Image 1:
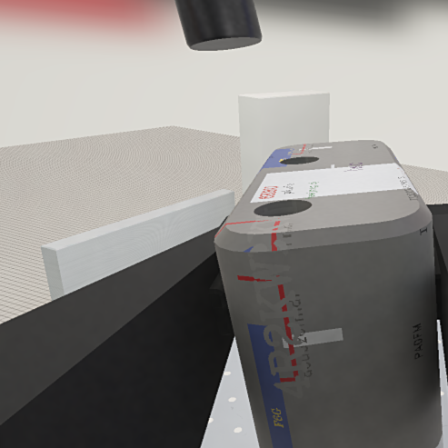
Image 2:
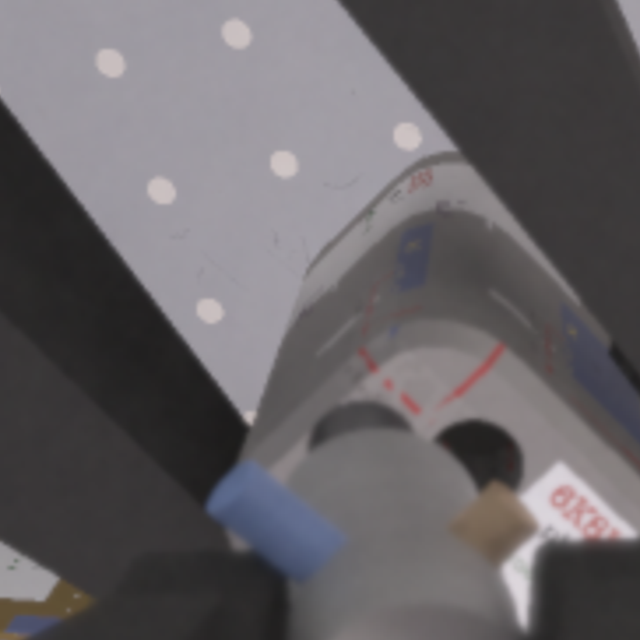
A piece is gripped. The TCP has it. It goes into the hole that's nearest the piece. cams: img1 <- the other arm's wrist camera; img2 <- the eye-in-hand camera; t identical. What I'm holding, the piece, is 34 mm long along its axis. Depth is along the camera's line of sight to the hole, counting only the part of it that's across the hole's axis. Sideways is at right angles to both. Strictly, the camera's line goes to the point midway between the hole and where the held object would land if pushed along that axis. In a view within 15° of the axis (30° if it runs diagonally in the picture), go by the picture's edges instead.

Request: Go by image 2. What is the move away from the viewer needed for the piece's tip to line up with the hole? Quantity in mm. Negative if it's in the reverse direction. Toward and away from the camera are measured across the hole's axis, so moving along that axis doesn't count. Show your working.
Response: Image 2: tip at [363, 450], hole at [475, 465]
Image 1: tip at [226, 44], hole at [283, 207]
Let g be the gap along the axis, d the offset away from image 2's camera, and s the offset to the right in image 2
s ≈ -7.5 mm
In image 2 it looks -0.5 mm out along the axis: 0.36 g + 0.93 d + 0.07 s = -0.5
In image 1 it looks 16.3 mm out along the axis: 0.96 g + 0.13 d + 0.23 s = 16.3
Solving: g = 19.8 mm, d = -7.6 mm
=> 7.6
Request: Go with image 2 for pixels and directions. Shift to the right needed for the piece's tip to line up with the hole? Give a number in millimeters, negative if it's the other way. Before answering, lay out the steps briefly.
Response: Tip at [363, 450], hole at [475, 465]
Gap along the axis ≈ 19.7 mm
Pushed straight in, it lands at [381, 354]
Its miss has a component of 105.0 px to the left
Scale that way ≈ 13.91 px/mm
Offset = 105.0 / 13.91 = 7.5 mm
=> 7.5
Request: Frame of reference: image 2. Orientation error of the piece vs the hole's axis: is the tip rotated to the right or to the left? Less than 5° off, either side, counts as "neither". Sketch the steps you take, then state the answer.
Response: Tip at [363, 450]
20 mm back along its center line: [392, 581]
If it were straight, that would be at [337, 580]
The difference has a component of 54.5 px to the right
At about 19.13 px/mm, that's 54.5 / 19.13 = 2.8 mm
Its tail end leans asin(2.8 / 20) = 8° that way, so its tip points to the left
=> left
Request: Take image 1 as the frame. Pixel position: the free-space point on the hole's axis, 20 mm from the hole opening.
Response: [256, 44]
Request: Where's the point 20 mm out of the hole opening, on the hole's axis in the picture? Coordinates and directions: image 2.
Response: [470, 574]
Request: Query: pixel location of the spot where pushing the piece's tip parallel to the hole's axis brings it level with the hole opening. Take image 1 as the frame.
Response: [261, 235]
